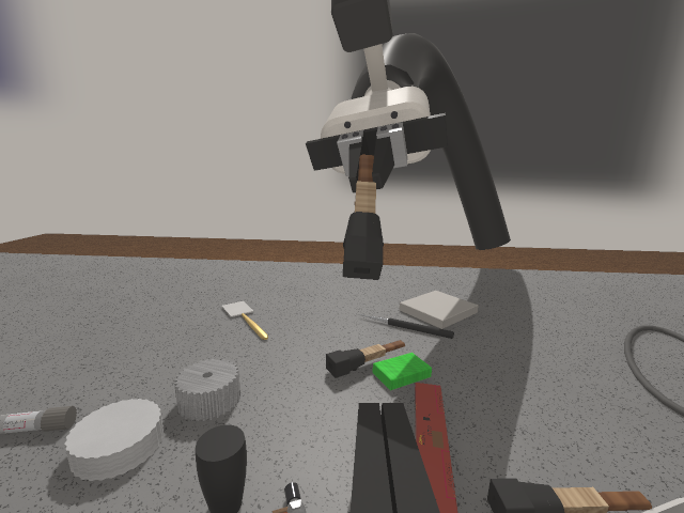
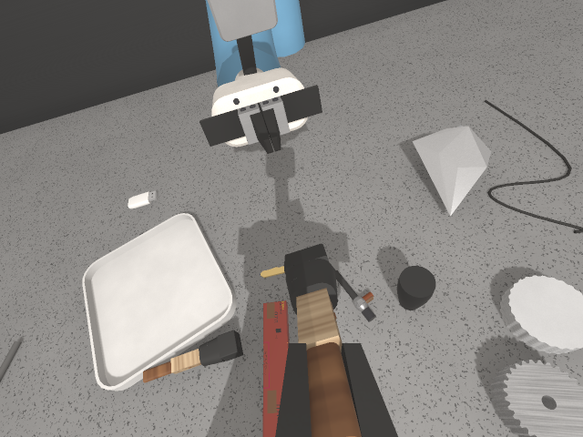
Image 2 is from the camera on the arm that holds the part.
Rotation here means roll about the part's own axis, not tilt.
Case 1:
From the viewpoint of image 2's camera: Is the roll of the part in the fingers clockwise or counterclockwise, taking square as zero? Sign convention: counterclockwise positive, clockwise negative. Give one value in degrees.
19
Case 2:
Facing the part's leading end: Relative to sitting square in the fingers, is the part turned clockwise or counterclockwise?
clockwise
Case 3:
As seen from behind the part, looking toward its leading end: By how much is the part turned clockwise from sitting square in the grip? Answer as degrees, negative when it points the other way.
-19
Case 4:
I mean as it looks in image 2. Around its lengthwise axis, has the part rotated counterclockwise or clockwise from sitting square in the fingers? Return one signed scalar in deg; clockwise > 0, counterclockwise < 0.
-19
